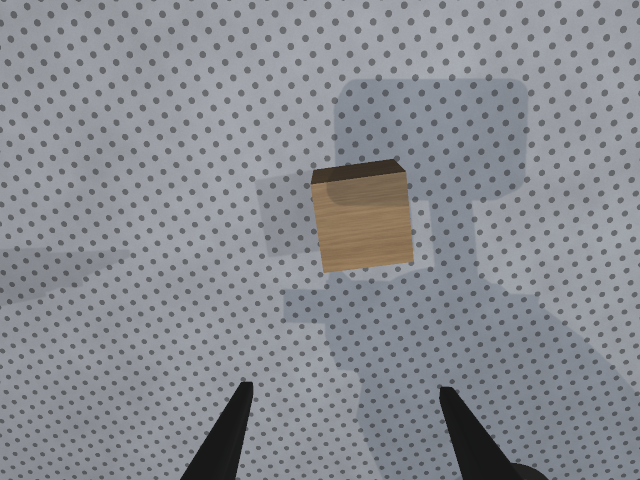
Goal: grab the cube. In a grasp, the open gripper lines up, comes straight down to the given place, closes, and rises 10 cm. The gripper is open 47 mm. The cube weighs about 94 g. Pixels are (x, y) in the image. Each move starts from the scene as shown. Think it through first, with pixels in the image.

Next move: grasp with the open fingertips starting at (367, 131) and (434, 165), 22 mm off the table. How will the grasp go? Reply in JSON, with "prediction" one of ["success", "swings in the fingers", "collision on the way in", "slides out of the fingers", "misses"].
Way in: clear.
Between the pads: nothing. They close 6 mm to the side of it.
Answer: {"prediction": "misses"}

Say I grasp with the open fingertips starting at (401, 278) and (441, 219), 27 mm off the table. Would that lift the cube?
Way in: clear.
Between the pads: nothing. They close 6 mm to the side of it.
Answer: No.
